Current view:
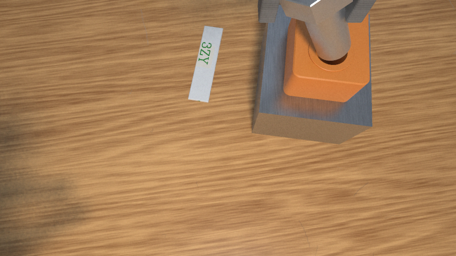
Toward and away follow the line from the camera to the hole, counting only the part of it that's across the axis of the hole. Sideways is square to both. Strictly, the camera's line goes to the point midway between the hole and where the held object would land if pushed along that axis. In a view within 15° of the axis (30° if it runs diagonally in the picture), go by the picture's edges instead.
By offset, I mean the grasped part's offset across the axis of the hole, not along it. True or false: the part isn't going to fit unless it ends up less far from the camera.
False
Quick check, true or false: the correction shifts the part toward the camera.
False
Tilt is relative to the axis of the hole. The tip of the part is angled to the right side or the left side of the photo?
It is angled to the right side.
